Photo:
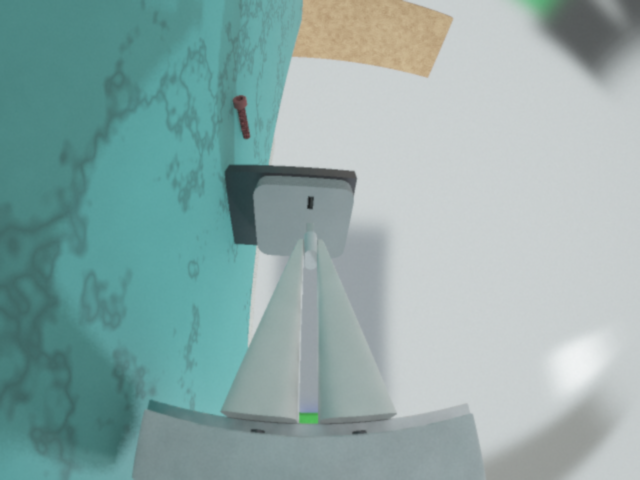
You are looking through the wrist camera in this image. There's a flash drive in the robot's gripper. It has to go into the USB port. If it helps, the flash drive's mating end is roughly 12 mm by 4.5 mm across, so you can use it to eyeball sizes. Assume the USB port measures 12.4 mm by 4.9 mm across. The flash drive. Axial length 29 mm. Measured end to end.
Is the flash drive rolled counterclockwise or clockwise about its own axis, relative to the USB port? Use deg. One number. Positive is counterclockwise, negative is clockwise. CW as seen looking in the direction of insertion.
2.9
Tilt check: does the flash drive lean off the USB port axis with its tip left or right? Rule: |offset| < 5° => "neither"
neither
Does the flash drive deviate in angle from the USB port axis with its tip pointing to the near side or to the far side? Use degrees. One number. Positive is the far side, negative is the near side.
0.5
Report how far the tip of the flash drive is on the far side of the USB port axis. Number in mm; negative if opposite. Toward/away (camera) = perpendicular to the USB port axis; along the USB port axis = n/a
-1.9
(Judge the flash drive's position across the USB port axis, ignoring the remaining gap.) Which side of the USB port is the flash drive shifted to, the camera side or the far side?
The camera side, 1.9 mm.
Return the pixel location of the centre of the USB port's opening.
(310, 202)
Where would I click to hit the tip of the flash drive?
(309, 229)
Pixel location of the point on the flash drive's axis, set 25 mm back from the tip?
(310, 255)
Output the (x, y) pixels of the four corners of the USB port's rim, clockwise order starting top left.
(307, 196), (314, 196), (312, 209), (306, 209)
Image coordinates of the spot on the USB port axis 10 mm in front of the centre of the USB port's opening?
(310, 209)
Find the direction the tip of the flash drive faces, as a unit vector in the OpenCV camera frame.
[-0.05, -0.65, 0.76]
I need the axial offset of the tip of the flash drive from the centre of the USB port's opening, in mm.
37.1 mm
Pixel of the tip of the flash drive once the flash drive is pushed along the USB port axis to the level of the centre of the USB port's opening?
(310, 200)
